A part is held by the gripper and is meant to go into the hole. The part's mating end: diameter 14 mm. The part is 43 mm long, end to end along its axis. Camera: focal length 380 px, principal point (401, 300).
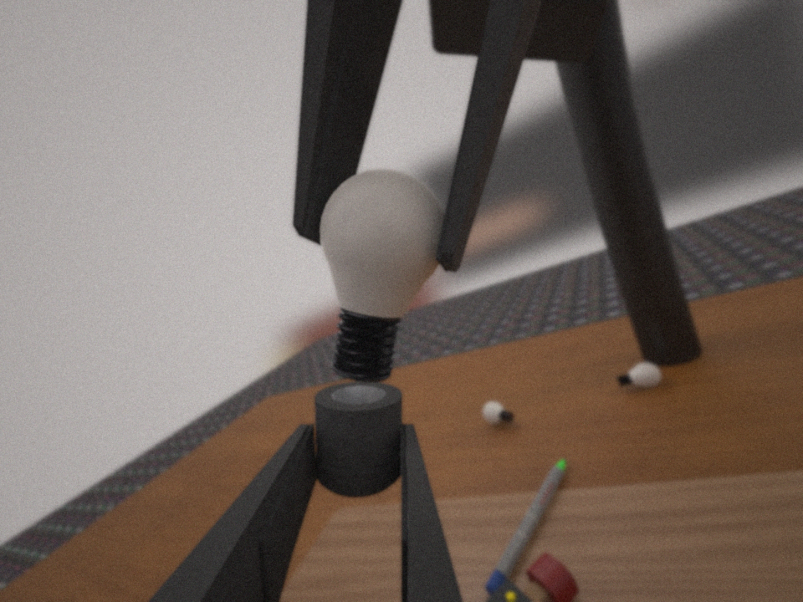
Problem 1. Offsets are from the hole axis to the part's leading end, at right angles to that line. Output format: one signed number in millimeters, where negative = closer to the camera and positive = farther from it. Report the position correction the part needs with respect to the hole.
22.4

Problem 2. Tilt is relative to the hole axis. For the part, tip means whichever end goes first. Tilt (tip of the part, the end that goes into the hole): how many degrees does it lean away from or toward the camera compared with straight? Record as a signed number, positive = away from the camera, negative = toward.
3.3°

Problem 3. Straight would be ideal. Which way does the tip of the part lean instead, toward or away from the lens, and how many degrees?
Away from the lens, 3.3°

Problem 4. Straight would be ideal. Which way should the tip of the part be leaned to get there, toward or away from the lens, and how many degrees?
Toward the lens, 3.3°

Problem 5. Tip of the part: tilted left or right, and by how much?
Left by 9.8°
